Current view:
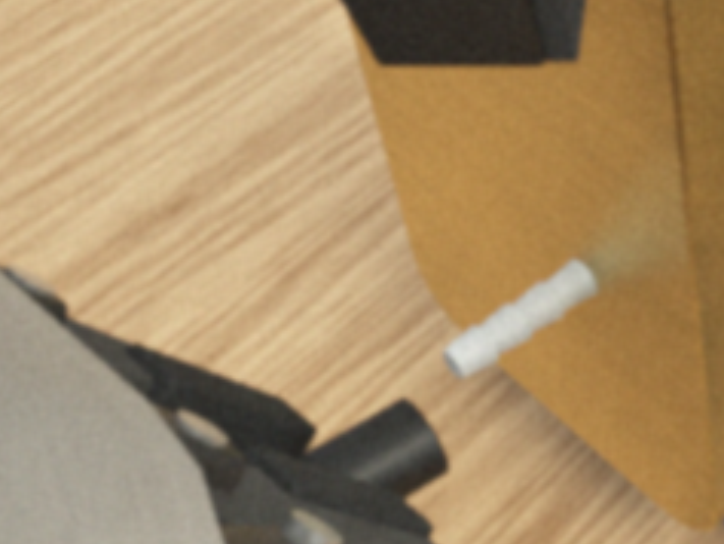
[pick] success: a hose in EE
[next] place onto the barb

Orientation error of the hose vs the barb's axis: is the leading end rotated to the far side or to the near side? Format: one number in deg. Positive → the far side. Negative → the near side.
-3

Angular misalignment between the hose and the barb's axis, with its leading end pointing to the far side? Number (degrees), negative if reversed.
-3

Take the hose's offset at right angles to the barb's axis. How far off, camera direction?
2.6 mm too far from the camera.

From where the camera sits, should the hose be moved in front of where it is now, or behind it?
in front

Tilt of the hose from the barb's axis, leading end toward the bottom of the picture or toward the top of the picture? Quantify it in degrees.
4 deg down

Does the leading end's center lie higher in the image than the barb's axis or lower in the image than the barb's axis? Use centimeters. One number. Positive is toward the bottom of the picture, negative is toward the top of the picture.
0.46
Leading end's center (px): (426, 434)
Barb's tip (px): (452, 364)
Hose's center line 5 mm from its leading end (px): (385, 458)
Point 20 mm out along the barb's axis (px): (290, 472)
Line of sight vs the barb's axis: 74 deg
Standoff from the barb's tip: 0.59 cm
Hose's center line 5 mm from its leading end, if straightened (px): (387, 461)
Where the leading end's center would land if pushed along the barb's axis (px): (471, 403)
